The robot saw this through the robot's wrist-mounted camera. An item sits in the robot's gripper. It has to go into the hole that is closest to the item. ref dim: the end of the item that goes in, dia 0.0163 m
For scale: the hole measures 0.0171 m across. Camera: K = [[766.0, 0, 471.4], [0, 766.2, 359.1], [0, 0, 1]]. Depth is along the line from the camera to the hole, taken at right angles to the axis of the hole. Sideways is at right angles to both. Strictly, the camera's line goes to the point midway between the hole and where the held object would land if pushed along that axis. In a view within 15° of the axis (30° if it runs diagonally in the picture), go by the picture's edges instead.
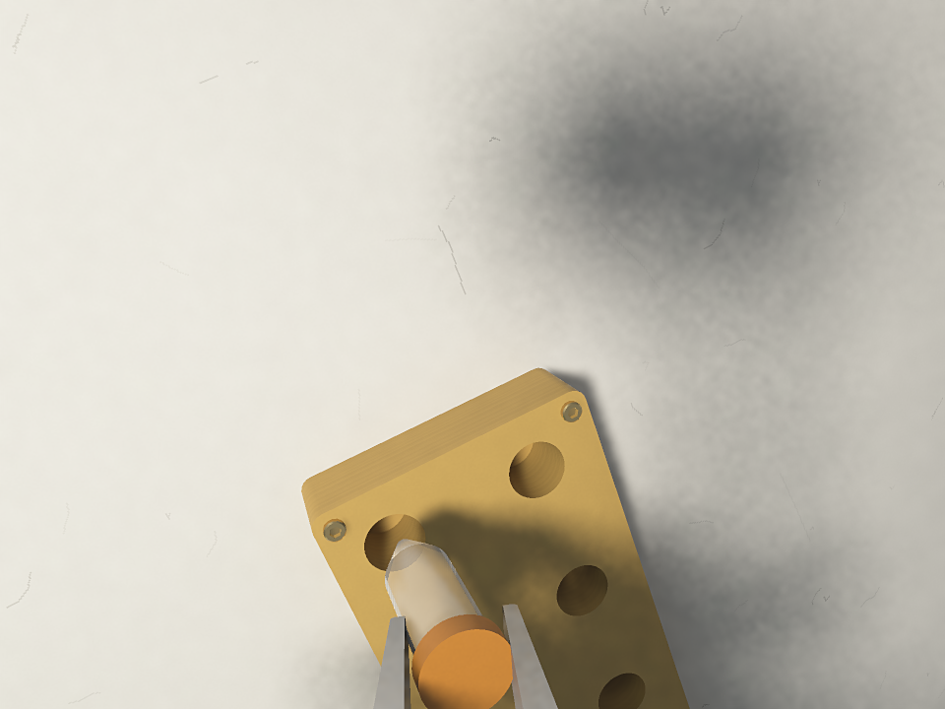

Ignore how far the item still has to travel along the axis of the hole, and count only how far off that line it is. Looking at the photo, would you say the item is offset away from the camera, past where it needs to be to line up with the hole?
No
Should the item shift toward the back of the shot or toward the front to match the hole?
Toward the back
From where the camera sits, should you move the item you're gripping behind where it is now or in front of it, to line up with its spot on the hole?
Behind
